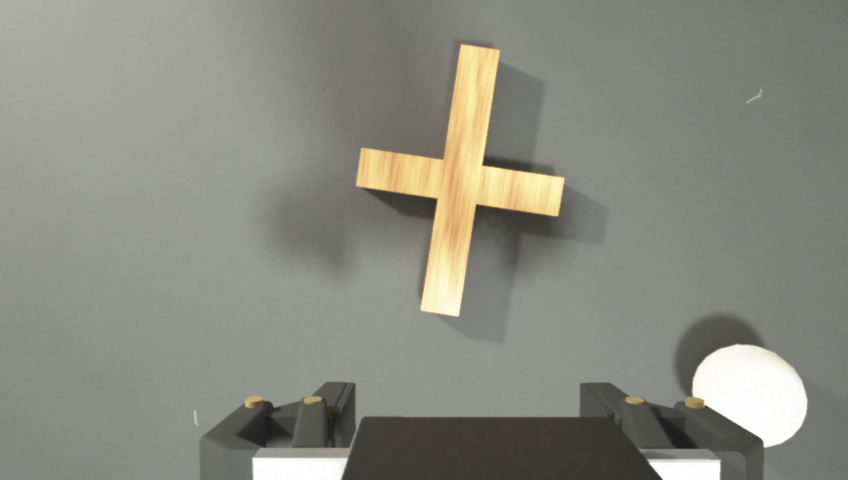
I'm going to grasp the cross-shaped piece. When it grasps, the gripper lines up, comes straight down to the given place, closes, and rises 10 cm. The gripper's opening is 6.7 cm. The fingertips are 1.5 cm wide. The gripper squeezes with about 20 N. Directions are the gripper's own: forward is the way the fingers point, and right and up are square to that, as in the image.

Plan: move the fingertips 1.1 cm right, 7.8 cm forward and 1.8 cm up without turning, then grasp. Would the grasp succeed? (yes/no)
yes

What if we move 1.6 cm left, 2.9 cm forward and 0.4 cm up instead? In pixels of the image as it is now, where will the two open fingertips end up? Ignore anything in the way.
(320, 367) and (510, 367)
